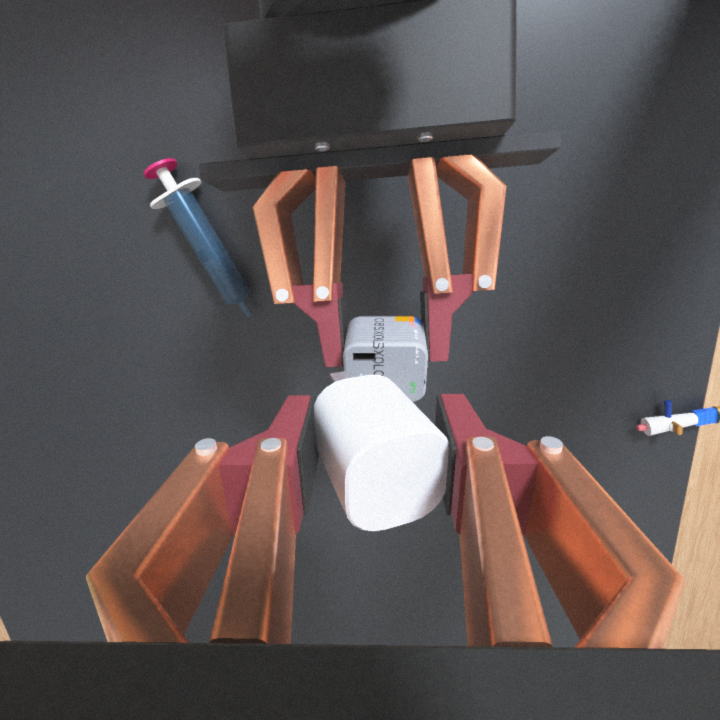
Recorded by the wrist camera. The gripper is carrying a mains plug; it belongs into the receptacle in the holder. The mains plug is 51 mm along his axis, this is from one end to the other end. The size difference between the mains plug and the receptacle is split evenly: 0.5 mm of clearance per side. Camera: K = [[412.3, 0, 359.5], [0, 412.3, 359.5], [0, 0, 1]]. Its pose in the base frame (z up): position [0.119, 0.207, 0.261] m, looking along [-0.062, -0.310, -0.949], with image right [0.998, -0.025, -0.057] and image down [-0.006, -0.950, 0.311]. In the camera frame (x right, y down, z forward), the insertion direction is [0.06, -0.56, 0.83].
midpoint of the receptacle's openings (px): (364, 371)
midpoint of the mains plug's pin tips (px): (338, 390)
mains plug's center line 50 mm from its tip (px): (399, 481)
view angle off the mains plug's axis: 32.0 degrees
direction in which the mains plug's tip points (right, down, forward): [-0.34, -0.38, 0.86]
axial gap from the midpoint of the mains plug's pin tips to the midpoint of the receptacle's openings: 1.0 cm
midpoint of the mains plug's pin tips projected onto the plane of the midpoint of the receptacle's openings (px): (341, 373)
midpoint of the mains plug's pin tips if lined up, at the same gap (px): (363, 388)
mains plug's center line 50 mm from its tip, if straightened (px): (318, 516)
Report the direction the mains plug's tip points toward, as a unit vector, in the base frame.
[-0.39, 0.10, -0.92]
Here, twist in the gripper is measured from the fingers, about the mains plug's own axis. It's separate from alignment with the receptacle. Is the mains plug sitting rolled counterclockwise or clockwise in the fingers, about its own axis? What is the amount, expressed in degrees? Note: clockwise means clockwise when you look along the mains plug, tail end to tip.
clockwise, 1.4 degrees
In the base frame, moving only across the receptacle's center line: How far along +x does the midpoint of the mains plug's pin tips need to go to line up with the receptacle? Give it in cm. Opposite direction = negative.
0.9
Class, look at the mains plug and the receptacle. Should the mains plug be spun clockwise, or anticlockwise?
anticlockwise
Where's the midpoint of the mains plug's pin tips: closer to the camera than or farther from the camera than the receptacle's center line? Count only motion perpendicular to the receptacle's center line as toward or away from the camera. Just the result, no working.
farther
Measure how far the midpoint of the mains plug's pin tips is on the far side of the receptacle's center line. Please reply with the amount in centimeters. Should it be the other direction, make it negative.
0.2
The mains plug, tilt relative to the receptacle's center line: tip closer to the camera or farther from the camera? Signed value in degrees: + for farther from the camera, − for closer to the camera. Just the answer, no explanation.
13.0
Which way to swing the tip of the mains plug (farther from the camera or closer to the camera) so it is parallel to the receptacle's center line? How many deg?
closer, 13.0 degrees
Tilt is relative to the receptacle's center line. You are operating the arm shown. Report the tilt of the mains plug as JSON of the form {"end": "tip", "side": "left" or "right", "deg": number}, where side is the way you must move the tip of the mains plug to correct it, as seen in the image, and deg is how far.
{"end": "tip", "side": "right", "deg": 21.8}
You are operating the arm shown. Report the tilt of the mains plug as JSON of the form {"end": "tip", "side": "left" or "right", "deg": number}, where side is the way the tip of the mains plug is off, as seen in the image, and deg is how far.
{"end": "tip", "side": "left", "deg": 21.8}
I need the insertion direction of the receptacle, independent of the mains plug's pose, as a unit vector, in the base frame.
[0.01, 0.27, -0.96]
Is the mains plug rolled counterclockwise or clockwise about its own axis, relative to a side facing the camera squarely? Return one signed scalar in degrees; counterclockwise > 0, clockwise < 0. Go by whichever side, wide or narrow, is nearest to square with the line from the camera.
-28.1
